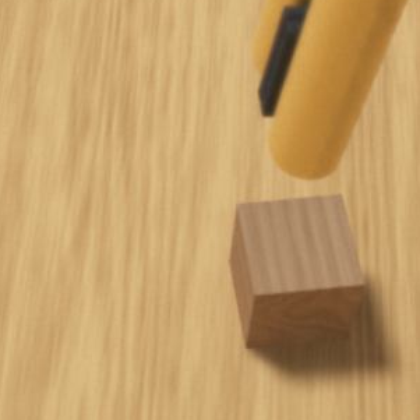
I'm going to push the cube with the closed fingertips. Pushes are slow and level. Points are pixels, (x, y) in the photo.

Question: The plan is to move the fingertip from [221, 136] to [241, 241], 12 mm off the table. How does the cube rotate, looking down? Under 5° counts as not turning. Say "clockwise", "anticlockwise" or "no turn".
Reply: anticlockwise
